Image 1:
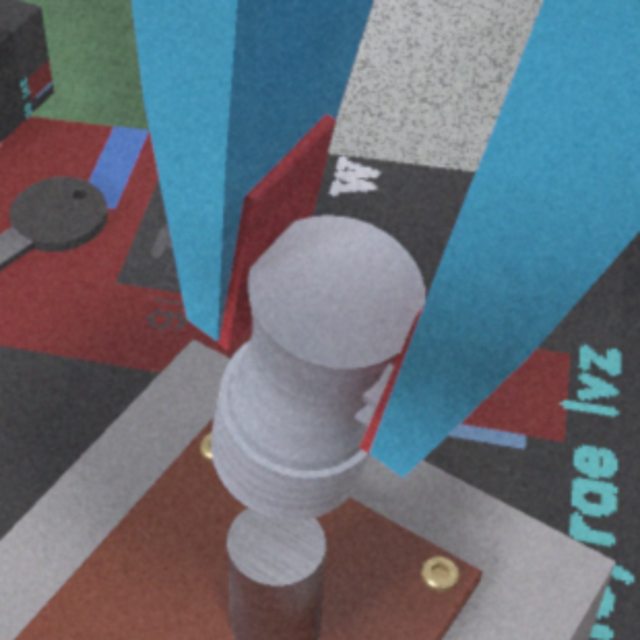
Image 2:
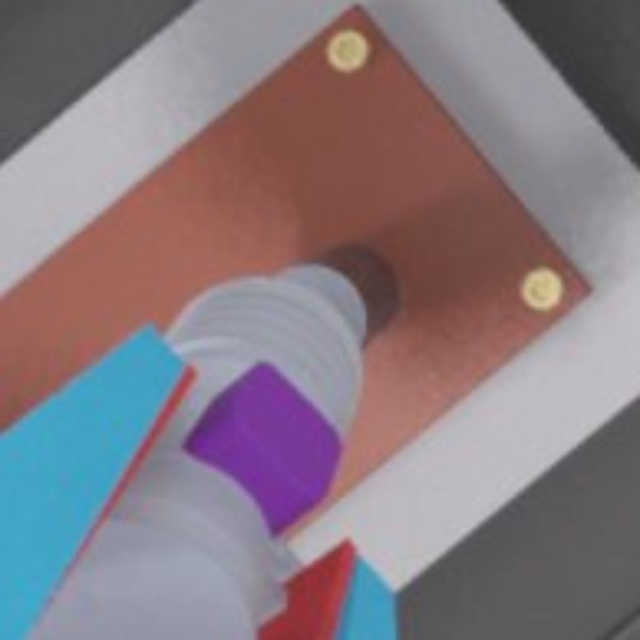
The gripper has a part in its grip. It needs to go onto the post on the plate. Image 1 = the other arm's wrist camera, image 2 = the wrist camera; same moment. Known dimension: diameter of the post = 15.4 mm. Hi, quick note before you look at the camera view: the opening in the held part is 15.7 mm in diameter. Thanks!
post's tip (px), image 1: (276, 542)
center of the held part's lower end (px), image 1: (287, 447)
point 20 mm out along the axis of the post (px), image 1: (276, 466)
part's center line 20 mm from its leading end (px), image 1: (307, 384)
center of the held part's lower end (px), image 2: (264, 368)
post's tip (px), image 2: (309, 322)
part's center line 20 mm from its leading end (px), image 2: (213, 464)
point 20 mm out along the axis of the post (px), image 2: (265, 352)
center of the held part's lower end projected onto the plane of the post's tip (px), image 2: (320, 327)
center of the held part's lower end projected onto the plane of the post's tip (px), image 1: (286, 543)

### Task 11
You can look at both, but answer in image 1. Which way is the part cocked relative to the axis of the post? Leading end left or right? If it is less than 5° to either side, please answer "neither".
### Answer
left

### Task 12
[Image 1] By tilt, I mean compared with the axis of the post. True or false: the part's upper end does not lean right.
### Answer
false

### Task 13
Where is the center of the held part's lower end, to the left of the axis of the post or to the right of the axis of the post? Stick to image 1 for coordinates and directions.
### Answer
right

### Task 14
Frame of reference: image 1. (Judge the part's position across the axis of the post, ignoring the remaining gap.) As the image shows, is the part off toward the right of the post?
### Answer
Yes

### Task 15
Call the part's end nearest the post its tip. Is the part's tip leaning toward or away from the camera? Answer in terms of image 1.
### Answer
It's leaning away from the camera.

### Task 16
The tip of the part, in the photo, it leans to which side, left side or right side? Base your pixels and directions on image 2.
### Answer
left

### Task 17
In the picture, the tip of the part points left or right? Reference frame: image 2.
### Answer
left

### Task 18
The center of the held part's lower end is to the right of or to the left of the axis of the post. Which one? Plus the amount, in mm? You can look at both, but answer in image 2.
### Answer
right, 1.5 mm
